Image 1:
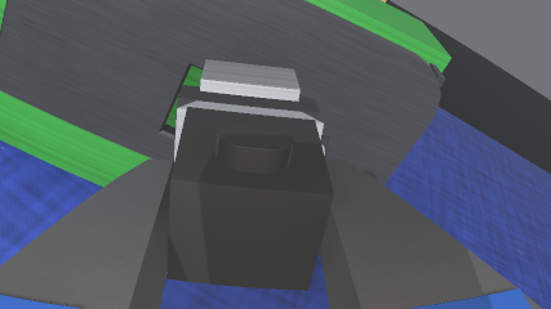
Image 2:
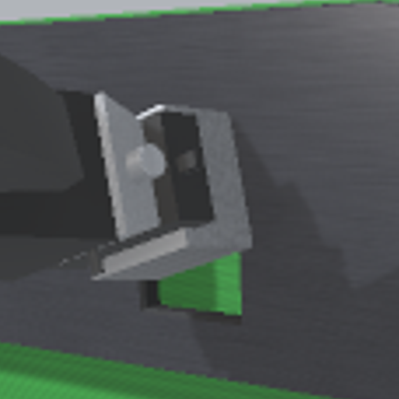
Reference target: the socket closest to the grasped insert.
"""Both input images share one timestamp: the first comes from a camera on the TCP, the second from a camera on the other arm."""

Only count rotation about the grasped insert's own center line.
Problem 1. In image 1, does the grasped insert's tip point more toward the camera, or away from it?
away
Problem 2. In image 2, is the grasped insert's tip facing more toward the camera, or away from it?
away
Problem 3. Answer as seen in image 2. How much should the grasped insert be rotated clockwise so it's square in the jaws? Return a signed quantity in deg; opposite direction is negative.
-7
